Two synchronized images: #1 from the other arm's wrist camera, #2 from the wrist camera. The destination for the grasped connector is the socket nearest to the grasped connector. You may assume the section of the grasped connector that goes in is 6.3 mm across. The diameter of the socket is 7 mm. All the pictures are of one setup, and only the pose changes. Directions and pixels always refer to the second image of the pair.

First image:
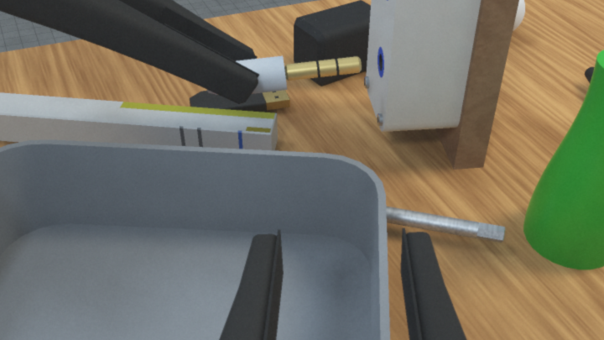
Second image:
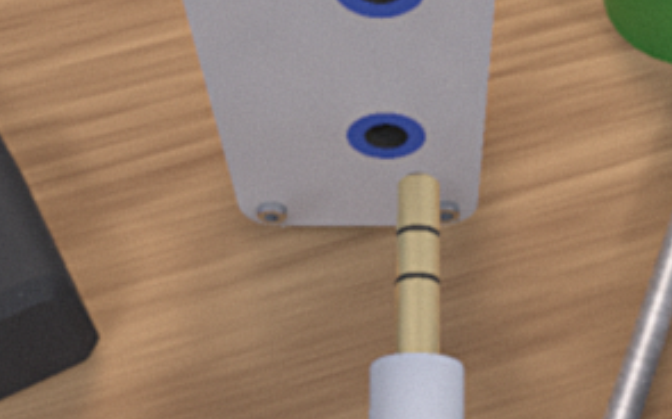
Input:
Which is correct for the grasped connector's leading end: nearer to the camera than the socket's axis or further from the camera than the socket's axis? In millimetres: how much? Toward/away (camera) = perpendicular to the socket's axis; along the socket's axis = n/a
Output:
Nearer, 2.3 mm

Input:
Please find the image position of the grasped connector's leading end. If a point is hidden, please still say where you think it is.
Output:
(418, 179)

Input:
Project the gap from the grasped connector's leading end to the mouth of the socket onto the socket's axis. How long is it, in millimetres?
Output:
9.4 mm

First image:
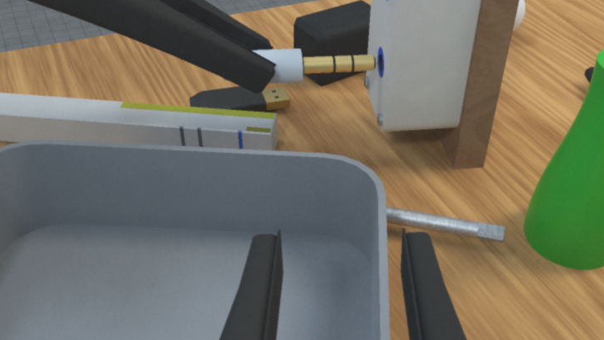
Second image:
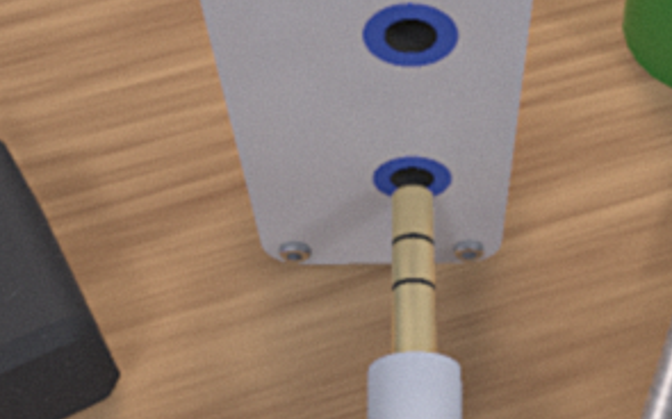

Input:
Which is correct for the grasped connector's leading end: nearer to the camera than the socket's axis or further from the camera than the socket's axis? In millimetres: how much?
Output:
0.0 mm

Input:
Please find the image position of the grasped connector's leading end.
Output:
(412, 192)

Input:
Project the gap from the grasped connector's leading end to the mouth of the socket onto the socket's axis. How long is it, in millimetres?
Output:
2.5 mm

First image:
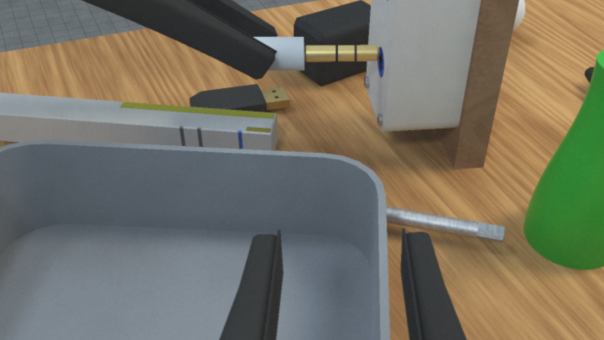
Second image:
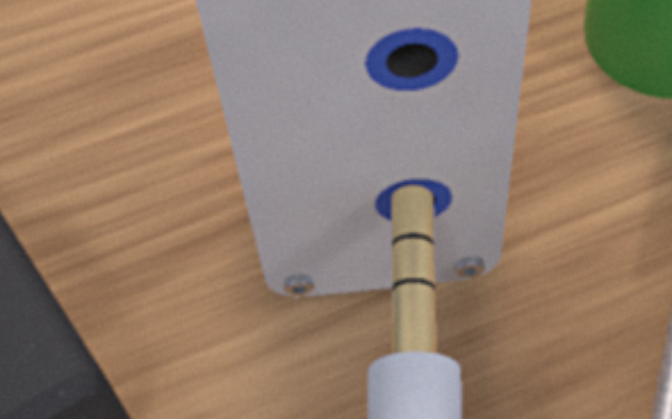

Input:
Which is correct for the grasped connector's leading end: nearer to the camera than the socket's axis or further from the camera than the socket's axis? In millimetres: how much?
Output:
Nearer, 4.1 mm

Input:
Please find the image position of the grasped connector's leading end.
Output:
(412, 192)

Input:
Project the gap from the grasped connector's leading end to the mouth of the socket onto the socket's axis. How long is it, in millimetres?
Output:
1.1 mm
